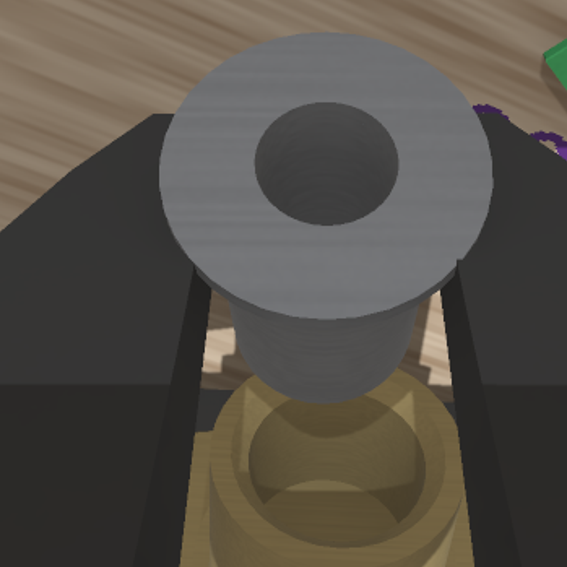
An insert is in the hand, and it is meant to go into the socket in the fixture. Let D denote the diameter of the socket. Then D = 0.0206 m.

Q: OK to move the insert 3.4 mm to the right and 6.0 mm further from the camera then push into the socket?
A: No. That move goes the wrong way. Tilt the insert's tail end 24 degrees further from the camera, pivoting on its tip. Move the insert 3.4 mm to the right and 6.0 mm nearer to the camera. Then slide it straight in.
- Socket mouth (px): (338,448)
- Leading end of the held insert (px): (323,313)
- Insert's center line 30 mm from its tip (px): (326,177)
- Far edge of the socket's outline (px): (345,379)
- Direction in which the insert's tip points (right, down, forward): [-0.02, 0.55, 0.83]
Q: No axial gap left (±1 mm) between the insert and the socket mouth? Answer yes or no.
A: No
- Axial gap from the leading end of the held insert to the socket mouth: 14.8 mm
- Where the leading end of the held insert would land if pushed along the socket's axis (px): (314,403)
